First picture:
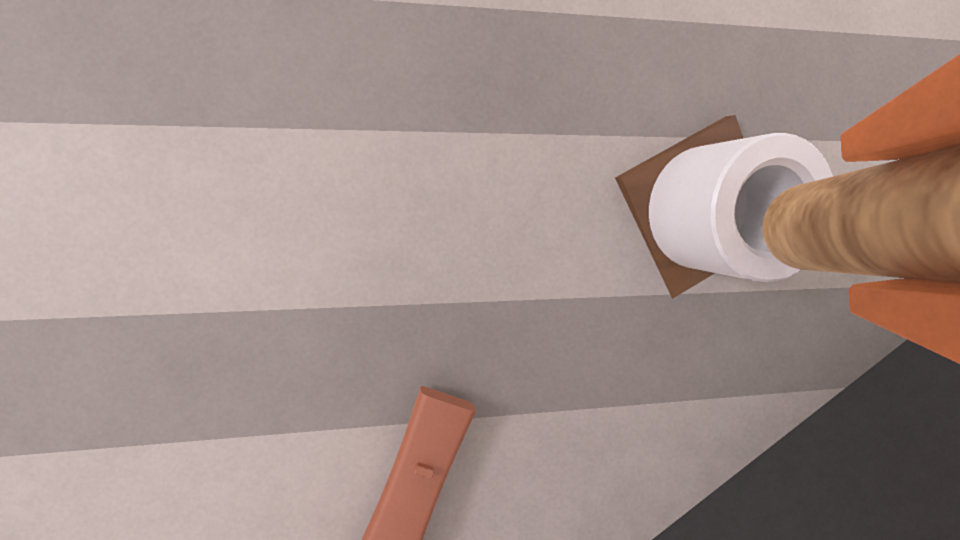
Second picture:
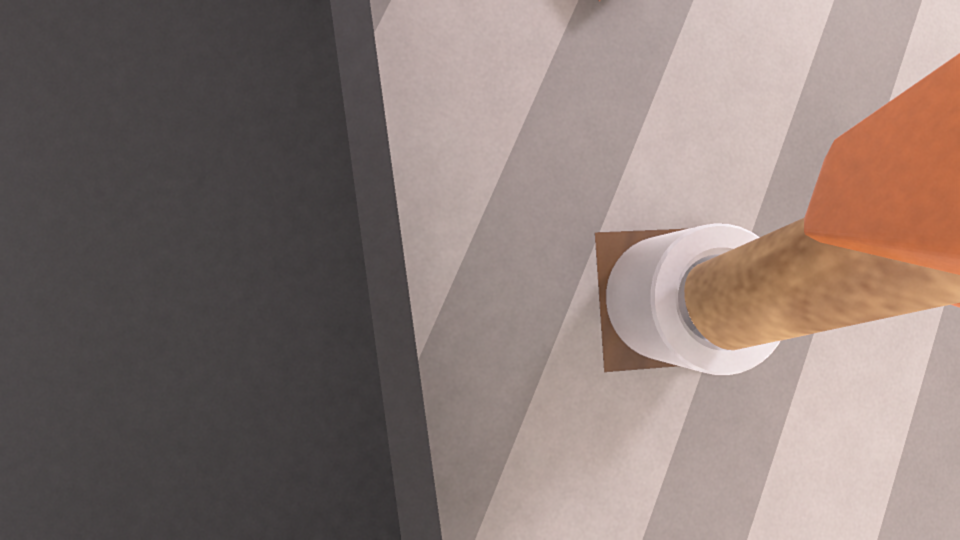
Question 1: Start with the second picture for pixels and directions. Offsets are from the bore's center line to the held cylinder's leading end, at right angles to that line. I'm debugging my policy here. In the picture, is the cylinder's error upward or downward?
Downward

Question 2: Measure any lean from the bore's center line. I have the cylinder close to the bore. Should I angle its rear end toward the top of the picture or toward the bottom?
Bottom

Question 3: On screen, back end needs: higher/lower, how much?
Lower, 16.9°

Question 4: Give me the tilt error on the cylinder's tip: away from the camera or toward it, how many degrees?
Toward the camera, 13.4°

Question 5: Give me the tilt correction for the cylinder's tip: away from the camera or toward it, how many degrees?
Away from the camera, 13.4°

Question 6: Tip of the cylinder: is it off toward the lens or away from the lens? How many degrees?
Toward the lens, 13.4°

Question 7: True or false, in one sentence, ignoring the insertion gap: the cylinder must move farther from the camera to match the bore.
True, it must move farther from the camera.
